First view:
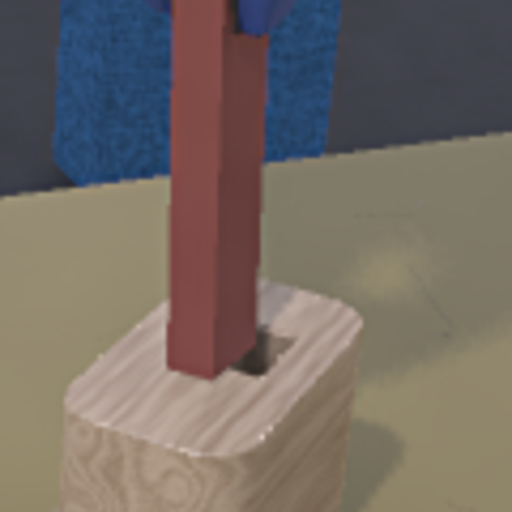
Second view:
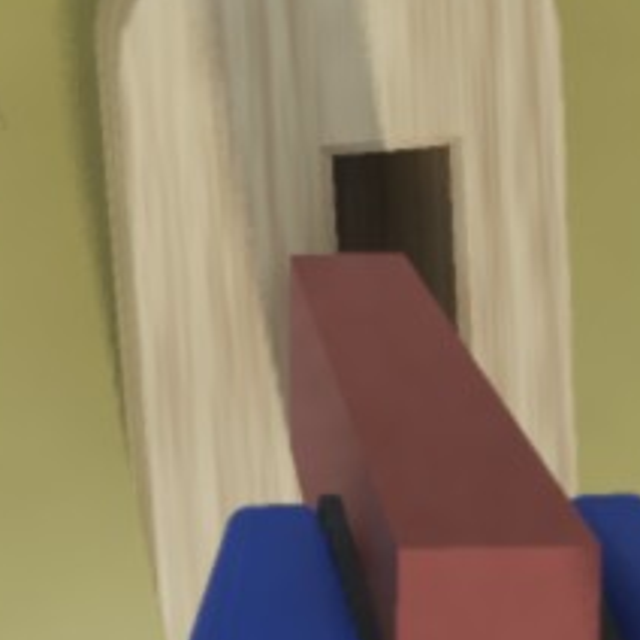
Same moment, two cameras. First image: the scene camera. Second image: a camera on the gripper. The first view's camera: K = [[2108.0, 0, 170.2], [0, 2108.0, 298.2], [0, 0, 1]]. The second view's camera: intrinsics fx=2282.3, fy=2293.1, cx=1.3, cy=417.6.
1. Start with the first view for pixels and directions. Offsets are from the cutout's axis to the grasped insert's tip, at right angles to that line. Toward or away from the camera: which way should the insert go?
Away from the camera
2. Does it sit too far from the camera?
No.
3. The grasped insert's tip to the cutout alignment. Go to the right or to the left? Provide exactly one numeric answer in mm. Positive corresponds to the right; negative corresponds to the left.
+7.2
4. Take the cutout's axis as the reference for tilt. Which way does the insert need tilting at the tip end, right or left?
Left
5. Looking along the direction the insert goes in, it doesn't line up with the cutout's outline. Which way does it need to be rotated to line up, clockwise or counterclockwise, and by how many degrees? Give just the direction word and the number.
counterclockwise 3
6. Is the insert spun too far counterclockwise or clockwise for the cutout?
Clockwise
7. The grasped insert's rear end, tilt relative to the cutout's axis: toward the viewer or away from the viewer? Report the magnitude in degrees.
away, 1°
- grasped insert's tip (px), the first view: (211, 356)
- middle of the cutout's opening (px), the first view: (253, 348)
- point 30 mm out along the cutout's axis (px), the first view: (269, 195)
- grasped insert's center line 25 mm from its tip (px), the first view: (215, 226)
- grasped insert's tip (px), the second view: (345, 353)
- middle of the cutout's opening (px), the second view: (397, 255)
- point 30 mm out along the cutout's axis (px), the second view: (471, 324)
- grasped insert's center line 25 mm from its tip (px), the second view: (375, 424)
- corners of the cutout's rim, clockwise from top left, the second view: (332, 156), (451, 145), (461, 351), (344, 362)
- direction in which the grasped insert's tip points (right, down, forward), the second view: [0.06, -0.23, 0.97]
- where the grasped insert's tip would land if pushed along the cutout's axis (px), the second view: (345, 352)
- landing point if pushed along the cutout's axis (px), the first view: (211, 358)
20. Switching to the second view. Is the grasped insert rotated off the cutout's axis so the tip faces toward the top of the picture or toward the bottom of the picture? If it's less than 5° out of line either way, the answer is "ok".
ok
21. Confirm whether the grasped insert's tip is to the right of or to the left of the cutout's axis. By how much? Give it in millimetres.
left, 4.0 mm
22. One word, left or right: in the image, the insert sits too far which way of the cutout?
left
